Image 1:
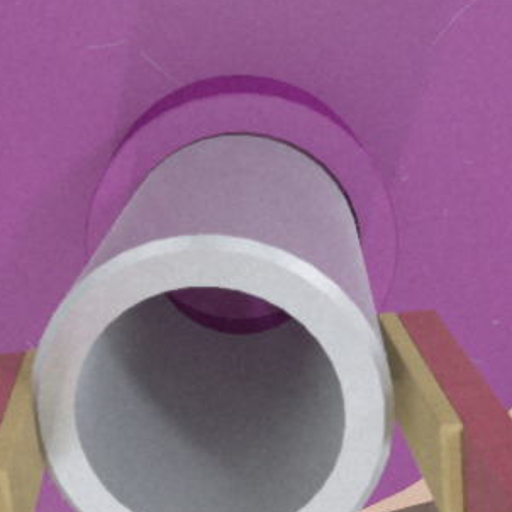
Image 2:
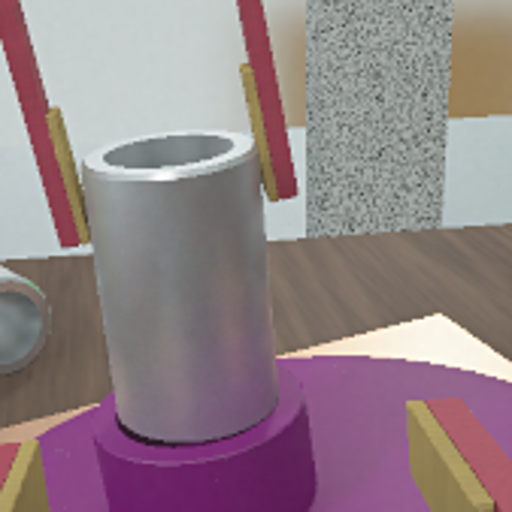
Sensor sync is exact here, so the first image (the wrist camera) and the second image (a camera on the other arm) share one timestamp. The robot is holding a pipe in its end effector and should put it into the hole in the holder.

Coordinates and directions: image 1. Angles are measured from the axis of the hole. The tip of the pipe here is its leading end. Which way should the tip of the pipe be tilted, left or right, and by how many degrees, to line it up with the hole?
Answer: Left, 3 degrees
